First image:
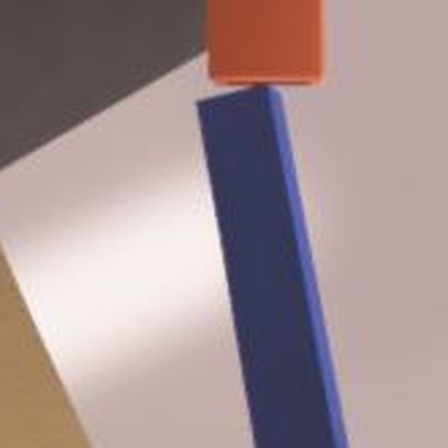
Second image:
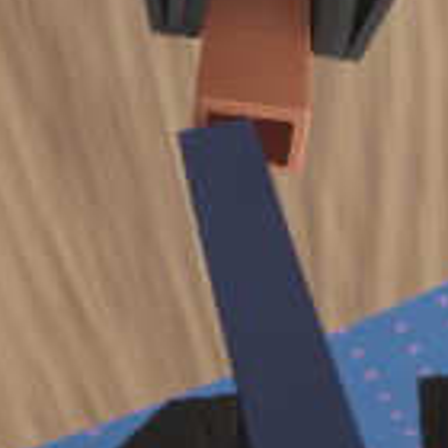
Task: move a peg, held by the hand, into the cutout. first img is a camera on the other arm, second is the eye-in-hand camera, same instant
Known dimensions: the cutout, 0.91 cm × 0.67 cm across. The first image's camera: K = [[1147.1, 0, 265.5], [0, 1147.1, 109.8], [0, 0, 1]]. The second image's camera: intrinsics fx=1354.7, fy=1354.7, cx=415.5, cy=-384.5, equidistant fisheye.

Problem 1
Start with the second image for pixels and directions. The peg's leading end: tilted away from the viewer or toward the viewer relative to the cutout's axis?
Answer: Away
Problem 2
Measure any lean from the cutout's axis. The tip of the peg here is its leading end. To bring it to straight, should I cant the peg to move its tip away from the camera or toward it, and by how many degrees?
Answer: Tip toward the camera, 12°
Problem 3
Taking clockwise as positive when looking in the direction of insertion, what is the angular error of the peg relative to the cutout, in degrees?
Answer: -14°
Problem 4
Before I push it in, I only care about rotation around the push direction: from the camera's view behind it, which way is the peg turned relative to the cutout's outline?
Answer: Counterclockwise
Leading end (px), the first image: (239, 97)
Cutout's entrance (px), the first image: (267, 83)
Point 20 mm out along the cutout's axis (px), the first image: (268, 273)
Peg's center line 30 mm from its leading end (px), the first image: (290, 384)
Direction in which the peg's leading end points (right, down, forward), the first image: [-0.18, -0.95, 0.26]
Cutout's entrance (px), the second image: (248, 139)
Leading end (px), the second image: (218, 146)
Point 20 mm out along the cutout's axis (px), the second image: (239, 280)
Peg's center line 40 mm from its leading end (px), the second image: (291, 400)
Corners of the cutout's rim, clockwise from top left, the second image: (207, 111), (295, 121), (287, 166), (202, 156)
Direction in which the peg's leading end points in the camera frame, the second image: [-0.27, -0.16, 0.95]
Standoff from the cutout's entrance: 1.5 mm
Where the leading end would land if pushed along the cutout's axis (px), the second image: (219, 137)
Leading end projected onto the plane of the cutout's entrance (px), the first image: (238, 83)
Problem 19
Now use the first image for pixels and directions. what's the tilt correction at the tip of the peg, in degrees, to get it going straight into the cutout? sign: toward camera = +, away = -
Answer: +13°
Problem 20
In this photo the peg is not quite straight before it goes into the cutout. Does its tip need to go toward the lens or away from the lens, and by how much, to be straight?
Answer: Toward the lens, 13°
